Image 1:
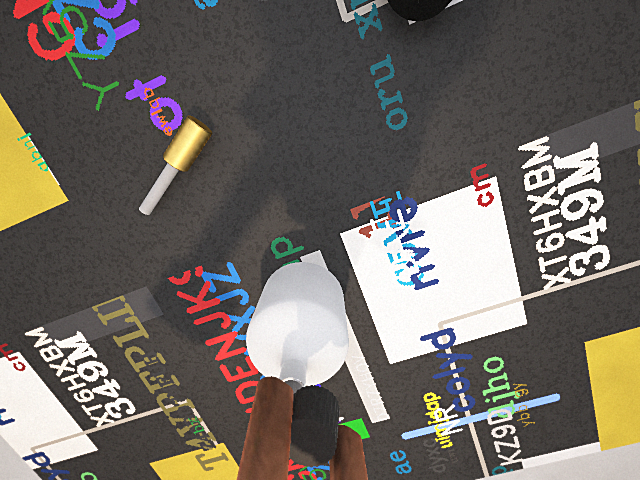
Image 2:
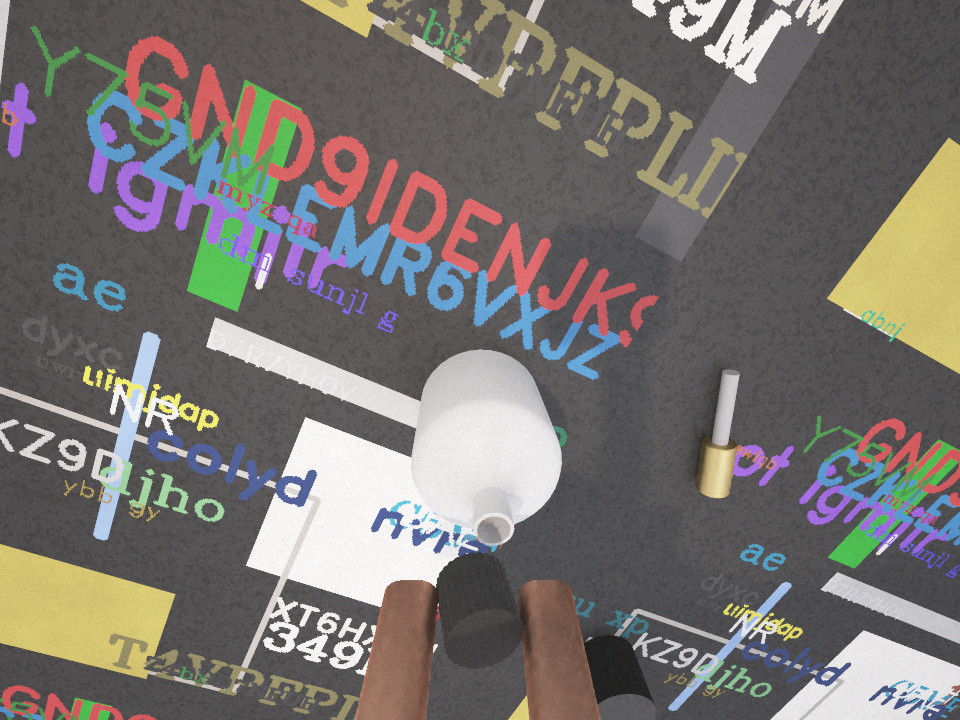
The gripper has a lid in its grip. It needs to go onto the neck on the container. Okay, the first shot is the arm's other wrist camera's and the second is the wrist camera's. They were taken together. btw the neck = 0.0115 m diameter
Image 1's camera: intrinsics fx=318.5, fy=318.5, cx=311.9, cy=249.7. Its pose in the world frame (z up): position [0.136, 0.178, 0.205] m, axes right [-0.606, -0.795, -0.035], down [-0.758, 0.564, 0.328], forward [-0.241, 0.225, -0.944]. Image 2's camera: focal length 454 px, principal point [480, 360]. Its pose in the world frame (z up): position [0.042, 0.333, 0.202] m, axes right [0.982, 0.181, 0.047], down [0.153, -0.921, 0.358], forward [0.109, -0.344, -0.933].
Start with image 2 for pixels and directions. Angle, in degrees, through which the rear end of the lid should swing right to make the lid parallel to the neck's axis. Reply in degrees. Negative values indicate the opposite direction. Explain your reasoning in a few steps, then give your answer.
Leading end at [471, 580]
10 mm back along its center line: [478, 612]
If it were straight, that would be at [472, 613]
The difference has a component of 6.4 px right
At about 4.11 px/mm, that's 6.4 / 4.11 = 1.6 mm
Its rear end leans asin(1.6 / 10) = 9° that way, so its leading end points left
Answer: -9
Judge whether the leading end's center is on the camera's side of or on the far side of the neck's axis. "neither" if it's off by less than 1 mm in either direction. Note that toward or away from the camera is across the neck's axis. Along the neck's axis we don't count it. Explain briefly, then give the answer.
Image 2: leading end at [471, 580], neck at [493, 530]
Image 1: leading end at [315, 406], neck at [291, 389]
Let g be the gap along the axis, d the offset away from image 2's camera, and s the offset to the right in image 2
s ≈ -7.1 mm
In image 2 it looks 11.7 mm out along the axis: 0.67 g + 0.75 d + 0.03 s = 11.7
In image 1 it looks 4.9 mm out along the axis: 0.68 g - 0.62 d - 0.38 s = 4.9
Solving: g = 9.8 mm, d = 7.2 mm
Answer: far side
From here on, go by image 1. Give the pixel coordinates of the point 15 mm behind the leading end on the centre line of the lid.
[308, 438]
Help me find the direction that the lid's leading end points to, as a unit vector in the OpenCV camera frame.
[0.15, -0.22, 0.96]
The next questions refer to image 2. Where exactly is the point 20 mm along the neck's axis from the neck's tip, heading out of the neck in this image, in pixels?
[500, 589]
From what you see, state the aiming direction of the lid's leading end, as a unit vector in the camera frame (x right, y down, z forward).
[-0.20, -0.35, 0.91]
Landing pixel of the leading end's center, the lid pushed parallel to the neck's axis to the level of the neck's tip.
[470, 552]
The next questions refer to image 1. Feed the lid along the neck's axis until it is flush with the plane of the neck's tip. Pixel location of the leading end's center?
[315, 387]
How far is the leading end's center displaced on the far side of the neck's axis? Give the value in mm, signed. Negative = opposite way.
-1.9
